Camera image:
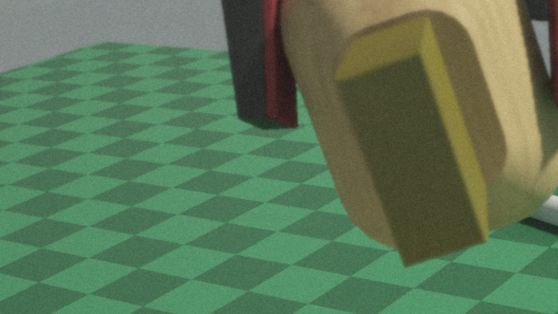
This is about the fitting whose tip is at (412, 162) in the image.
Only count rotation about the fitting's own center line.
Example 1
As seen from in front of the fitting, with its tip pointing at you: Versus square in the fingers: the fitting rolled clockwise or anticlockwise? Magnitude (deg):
anticlockwise, 16°

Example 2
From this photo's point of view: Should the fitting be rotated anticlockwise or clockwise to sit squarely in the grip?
clockwise

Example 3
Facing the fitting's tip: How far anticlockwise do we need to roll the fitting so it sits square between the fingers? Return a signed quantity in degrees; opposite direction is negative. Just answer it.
-16
